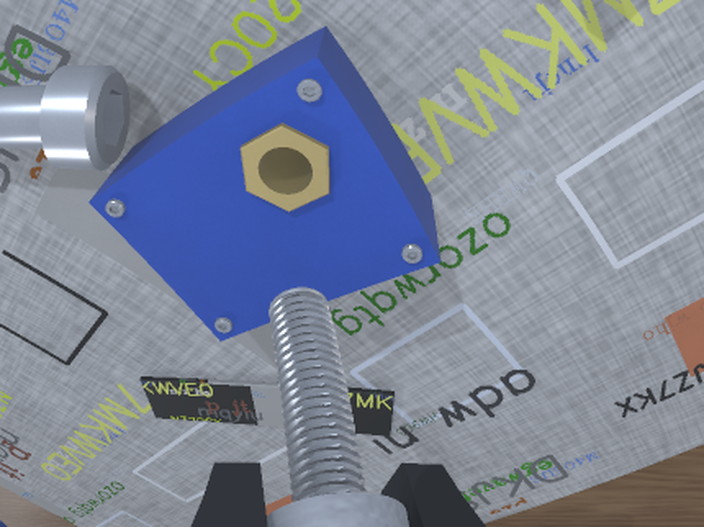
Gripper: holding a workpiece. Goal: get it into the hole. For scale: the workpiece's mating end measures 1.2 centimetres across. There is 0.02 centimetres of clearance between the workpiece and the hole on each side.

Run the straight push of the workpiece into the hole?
Not yet. Tilt the workpiece's back end 16° left and 3° towards the camera, pivoting on its tip. Shift the workpiece 9.1 mm left and 10.7 mm towards the camera. Then slide it straight in.
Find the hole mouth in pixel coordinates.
(285, 171)
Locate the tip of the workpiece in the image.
(298, 307)
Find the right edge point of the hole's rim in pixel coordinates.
(312, 177)
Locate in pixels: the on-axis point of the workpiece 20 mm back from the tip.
(313, 390)
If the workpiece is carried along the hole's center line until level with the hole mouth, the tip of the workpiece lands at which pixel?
(315, 218)
